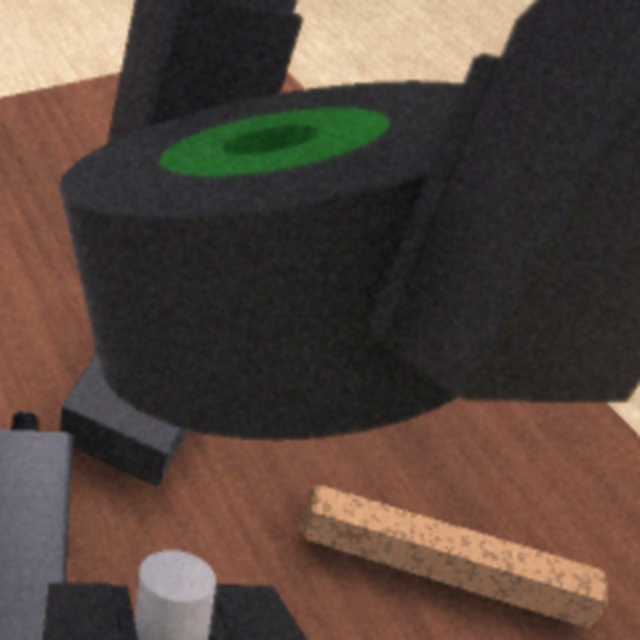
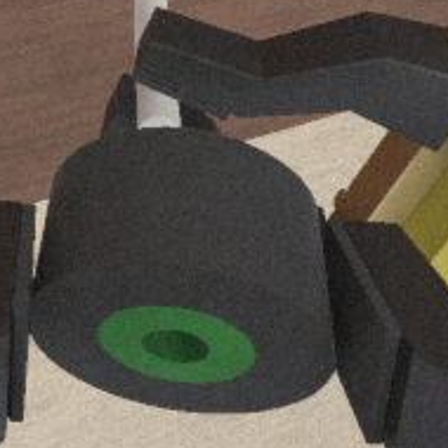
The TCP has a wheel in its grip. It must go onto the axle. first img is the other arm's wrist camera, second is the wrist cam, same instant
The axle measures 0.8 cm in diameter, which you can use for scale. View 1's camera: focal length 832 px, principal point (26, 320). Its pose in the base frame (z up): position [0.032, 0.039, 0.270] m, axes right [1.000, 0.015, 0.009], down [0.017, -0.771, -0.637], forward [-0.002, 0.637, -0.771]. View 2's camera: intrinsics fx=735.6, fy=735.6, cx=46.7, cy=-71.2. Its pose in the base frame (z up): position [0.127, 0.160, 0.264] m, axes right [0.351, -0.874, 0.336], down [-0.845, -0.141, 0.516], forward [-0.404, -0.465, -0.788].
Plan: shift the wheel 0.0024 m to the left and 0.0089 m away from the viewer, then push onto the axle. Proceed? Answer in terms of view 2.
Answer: No. Swing the wheel's tail end 7 degrees to the right and 13 degrees toward the viewer, pivoting on its leading end. Then make that move, and push it straight on.
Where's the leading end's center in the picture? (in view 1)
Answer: (293, 334)
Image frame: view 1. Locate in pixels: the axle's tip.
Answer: (177, 575)
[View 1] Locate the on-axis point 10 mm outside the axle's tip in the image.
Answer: (186, 496)
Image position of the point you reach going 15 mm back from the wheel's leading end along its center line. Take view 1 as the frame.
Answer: (275, 184)
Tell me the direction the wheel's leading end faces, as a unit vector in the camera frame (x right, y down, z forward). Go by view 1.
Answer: [0.23, 0.89, 0.39]
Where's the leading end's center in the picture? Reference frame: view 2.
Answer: (180, 207)
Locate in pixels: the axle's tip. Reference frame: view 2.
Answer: (159, 134)
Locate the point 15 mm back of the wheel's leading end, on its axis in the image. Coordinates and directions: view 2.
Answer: (176, 313)
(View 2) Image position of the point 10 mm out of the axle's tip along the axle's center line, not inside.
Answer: (162, 172)
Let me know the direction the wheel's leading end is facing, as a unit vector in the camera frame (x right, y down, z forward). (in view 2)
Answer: [0.18, -0.59, 0.79]
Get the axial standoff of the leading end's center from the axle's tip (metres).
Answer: 0.0273 m
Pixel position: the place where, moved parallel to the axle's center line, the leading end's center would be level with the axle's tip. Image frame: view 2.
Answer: (169, 93)
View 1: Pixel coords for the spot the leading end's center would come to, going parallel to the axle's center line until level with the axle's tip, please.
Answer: (257, 563)
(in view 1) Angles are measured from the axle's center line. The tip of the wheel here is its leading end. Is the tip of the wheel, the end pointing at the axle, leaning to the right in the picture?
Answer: Yes
